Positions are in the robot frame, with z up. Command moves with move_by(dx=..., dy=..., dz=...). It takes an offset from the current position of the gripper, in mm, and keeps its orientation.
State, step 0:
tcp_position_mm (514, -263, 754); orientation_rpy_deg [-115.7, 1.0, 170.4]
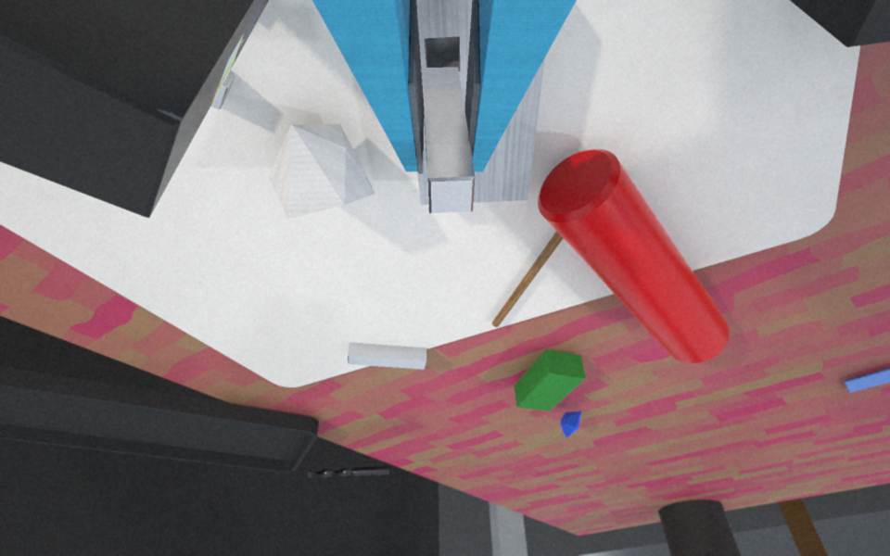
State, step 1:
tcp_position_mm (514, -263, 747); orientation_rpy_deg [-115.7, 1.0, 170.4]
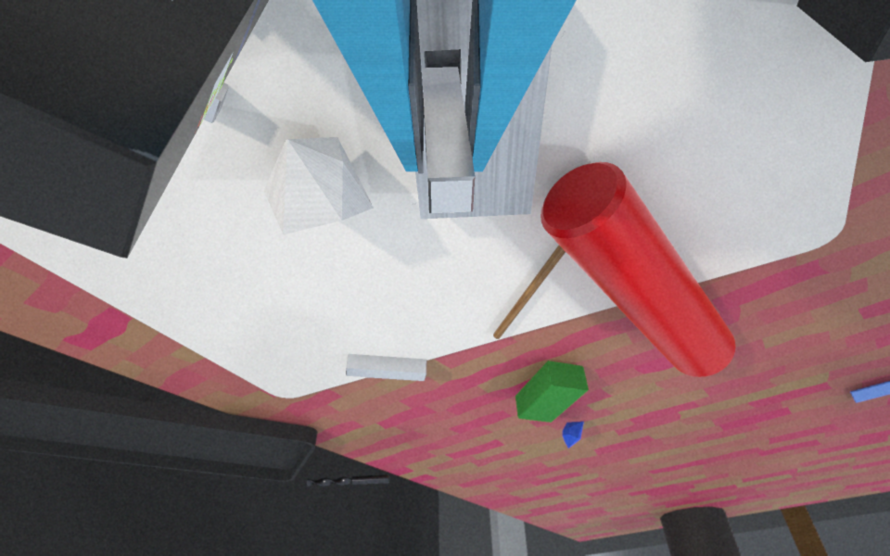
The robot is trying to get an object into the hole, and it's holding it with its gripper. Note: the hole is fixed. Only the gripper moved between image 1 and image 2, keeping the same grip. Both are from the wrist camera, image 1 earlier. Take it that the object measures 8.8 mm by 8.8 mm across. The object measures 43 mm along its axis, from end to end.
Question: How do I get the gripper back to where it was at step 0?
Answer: move_by(dx=0, dy=0, dz=7)
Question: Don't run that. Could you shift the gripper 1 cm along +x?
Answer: move_by(dx=10, dy=0, dz=0)
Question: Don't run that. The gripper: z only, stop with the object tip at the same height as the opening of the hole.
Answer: move_by(dx=0, dy=0, dz=-8)
